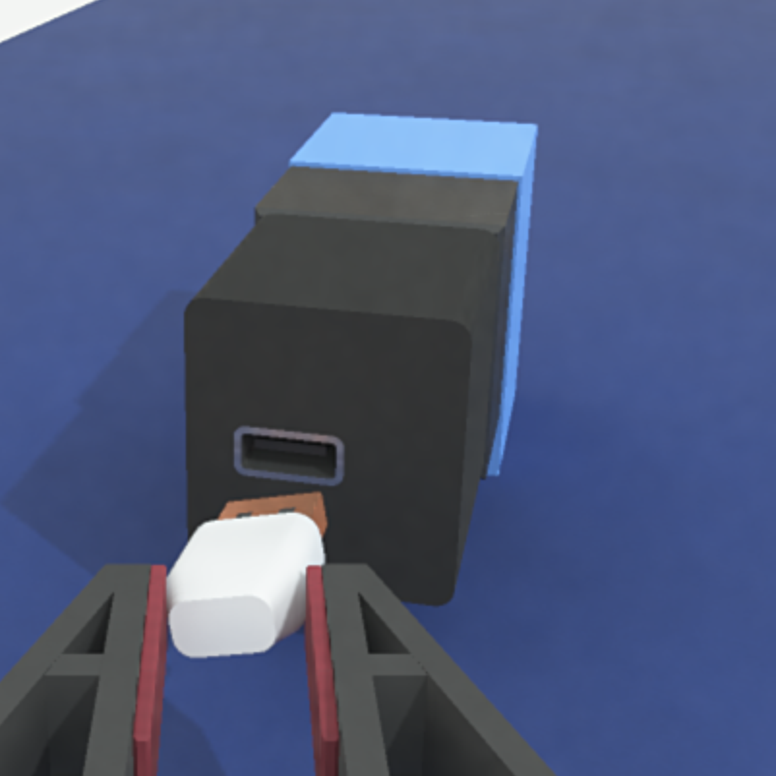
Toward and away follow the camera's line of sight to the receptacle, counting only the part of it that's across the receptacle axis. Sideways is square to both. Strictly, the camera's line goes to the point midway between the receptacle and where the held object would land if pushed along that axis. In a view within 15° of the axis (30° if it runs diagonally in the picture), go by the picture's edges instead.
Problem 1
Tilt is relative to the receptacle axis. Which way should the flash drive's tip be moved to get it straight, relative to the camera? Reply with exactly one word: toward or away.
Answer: toward
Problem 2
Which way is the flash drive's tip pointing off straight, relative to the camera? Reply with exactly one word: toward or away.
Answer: away
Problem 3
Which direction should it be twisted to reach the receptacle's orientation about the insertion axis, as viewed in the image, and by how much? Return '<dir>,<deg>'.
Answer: clockwise,13
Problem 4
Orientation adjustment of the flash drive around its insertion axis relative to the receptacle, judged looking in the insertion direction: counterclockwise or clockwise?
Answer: clockwise
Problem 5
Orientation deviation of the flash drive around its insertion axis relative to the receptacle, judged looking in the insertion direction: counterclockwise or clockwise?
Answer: counterclockwise
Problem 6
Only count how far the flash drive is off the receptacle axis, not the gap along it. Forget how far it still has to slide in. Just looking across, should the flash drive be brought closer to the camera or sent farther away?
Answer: closer
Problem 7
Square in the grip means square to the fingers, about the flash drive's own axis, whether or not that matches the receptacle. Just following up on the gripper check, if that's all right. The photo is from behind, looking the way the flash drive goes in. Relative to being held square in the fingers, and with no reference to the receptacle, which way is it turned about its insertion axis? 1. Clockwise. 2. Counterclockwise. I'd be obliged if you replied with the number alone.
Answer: 2
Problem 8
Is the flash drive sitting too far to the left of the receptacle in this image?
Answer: No
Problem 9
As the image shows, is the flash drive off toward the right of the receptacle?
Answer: Yes
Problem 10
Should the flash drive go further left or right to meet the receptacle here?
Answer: left
